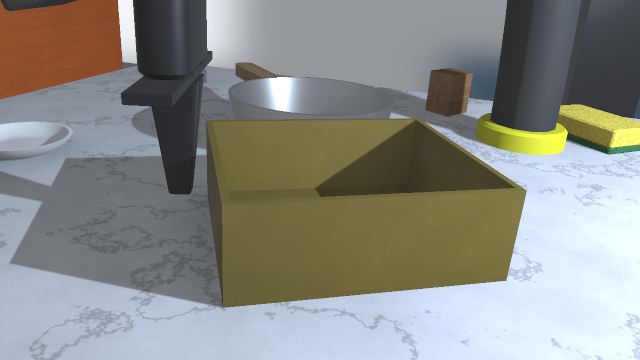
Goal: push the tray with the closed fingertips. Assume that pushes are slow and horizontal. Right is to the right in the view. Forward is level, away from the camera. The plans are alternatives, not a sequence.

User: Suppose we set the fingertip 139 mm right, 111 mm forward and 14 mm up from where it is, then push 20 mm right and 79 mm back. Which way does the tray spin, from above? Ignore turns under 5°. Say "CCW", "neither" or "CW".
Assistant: CW

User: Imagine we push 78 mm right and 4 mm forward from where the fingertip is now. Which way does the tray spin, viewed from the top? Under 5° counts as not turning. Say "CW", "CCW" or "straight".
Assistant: straight

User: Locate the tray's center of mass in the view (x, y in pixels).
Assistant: (340, 204)

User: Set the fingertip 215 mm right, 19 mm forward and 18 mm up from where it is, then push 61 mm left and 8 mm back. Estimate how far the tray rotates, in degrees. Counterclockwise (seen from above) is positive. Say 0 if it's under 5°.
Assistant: 0

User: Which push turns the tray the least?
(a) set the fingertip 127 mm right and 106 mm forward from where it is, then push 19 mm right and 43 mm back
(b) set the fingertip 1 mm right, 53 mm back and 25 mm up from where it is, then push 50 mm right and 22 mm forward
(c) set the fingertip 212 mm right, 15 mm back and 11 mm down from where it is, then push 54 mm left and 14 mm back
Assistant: (b)

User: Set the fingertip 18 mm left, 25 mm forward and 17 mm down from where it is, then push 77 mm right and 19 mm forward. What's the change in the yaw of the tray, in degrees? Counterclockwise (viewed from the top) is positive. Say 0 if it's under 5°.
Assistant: -20
